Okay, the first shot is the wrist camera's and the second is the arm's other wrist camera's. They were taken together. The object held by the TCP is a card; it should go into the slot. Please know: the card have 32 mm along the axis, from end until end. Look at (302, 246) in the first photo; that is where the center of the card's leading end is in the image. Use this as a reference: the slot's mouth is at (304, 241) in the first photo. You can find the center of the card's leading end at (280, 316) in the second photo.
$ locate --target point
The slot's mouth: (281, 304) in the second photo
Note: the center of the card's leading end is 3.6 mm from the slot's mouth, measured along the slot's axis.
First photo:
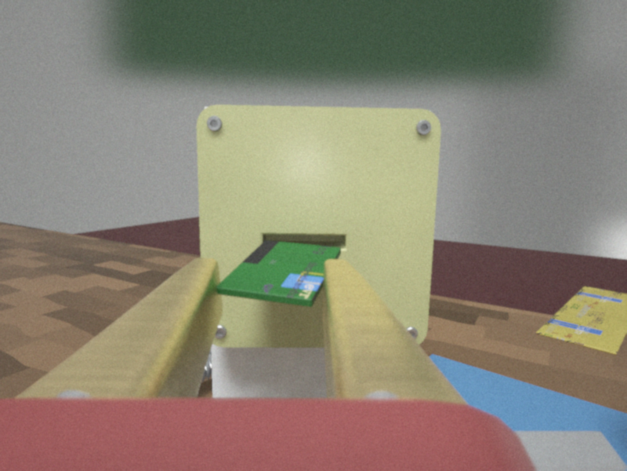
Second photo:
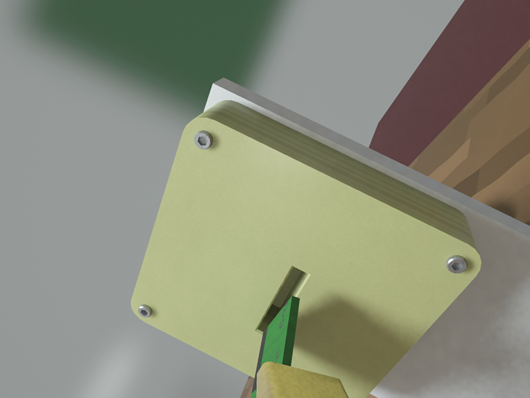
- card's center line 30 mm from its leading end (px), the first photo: (265, 292)

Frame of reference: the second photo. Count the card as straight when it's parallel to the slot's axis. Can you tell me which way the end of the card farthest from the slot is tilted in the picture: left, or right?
Right

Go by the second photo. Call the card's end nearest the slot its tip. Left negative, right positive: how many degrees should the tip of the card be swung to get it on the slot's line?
8°
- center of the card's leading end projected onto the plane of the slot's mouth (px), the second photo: (283, 307)

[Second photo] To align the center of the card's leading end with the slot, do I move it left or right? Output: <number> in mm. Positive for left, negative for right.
0.8

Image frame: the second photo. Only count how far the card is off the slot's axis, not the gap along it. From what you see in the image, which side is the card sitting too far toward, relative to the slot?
The right

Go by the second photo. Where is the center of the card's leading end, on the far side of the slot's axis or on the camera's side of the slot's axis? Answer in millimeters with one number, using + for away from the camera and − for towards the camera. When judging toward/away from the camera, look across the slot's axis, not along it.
0.7
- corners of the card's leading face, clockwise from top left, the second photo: (292, 295), (300, 297), (269, 334), (263, 331)
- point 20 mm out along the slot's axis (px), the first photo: (303, 256)
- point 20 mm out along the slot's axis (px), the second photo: (262, 360)
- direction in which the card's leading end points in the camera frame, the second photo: [0.17, -0.72, 0.67]
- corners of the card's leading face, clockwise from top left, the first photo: (265, 240), (340, 247), (340, 253), (265, 246)

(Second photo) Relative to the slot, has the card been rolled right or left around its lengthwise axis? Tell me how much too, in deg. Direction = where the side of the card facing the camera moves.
0°
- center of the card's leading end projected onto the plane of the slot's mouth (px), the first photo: (302, 244)
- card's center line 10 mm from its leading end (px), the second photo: (274, 352)

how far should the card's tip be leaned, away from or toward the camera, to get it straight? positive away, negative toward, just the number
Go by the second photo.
+18°

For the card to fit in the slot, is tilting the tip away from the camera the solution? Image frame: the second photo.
Yes
